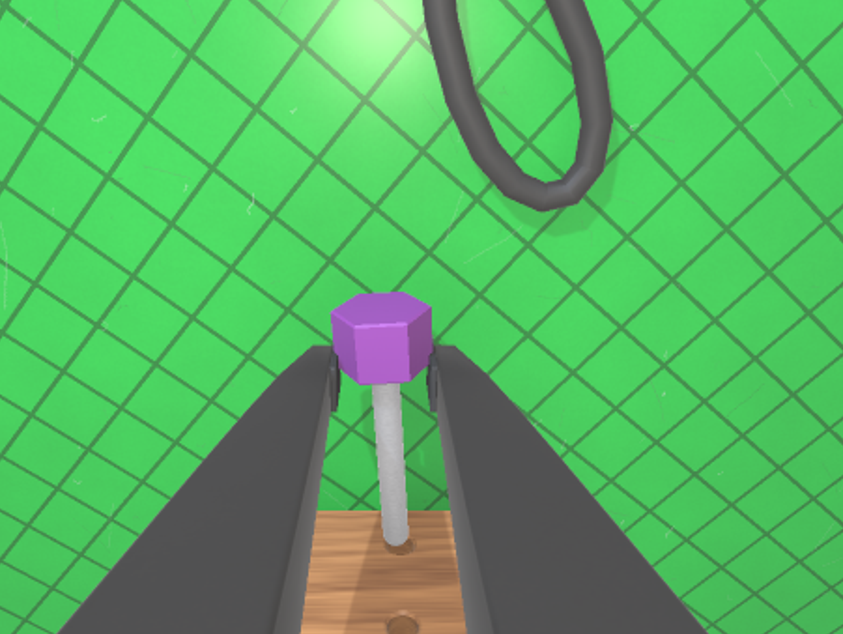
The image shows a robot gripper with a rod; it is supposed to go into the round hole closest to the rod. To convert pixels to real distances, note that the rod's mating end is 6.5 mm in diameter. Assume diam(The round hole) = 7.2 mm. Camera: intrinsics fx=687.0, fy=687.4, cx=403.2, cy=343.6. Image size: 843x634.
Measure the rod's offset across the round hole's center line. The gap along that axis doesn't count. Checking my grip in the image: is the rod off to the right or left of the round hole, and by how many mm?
Left, 1.0 mm
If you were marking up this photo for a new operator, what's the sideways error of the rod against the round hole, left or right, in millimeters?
Left, 1.0 mm
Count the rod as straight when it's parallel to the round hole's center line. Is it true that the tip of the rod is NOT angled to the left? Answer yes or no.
yes
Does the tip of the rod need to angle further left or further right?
Further left
